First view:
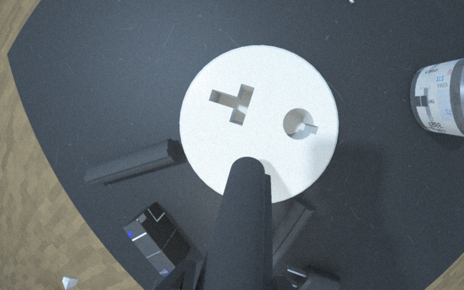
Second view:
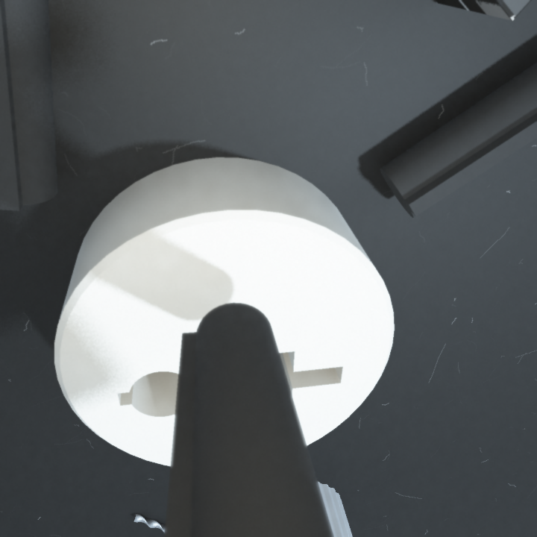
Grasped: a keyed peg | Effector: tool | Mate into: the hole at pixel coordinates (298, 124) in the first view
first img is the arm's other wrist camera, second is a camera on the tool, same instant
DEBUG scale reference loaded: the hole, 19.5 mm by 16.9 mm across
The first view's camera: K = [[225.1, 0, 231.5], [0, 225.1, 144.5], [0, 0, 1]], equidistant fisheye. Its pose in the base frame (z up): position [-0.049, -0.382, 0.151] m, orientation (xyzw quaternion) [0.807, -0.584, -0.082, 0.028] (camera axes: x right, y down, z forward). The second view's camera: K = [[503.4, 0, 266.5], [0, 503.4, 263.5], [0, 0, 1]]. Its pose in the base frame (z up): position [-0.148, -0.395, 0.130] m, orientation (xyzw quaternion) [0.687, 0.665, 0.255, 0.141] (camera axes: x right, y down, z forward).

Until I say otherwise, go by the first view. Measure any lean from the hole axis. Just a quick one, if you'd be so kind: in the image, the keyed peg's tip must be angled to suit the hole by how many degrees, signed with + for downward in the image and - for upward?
+14°

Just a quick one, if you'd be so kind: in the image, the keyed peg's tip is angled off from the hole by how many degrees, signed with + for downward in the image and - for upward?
-14°

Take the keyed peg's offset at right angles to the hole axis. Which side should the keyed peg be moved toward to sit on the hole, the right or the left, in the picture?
right

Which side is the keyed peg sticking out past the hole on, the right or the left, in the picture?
left

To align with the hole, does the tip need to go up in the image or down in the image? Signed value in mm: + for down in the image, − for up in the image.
-22.5

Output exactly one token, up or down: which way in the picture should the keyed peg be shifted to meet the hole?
up

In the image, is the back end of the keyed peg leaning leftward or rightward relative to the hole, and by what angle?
Leftward, 2°

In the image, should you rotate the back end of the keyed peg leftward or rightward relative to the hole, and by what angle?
Rightward, 2°
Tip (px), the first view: (247, 172)
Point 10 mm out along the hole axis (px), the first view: (302, 125)
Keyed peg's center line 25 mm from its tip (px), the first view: (242, 204)
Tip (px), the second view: (234, 338)
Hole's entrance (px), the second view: (162, 394)
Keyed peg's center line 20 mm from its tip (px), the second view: (241, 390)
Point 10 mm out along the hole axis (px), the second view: (161, 425)
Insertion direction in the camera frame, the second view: [-0.16, -0.53, 0.83]
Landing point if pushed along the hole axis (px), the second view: (227, 298)
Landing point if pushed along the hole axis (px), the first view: (248, 165)

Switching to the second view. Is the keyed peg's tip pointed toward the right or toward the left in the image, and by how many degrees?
Toward the right, 3°

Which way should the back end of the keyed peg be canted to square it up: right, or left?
It should be canted right.
